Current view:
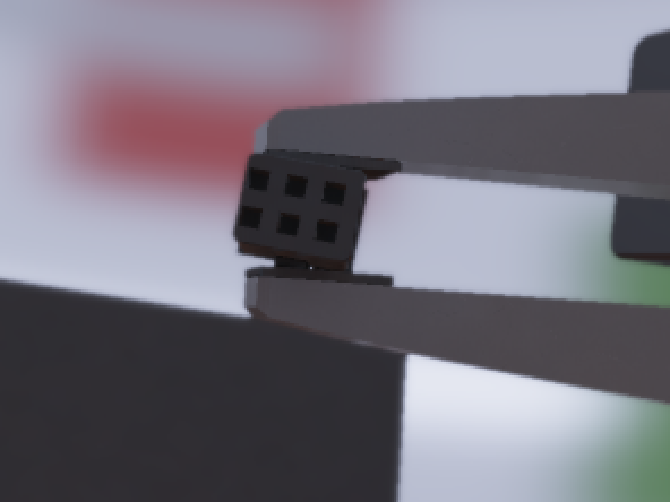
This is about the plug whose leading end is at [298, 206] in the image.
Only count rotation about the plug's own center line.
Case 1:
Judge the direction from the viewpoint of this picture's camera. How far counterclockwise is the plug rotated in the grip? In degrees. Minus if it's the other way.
-8

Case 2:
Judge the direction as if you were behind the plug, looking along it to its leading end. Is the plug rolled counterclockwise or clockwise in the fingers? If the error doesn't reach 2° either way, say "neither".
counterclockwise
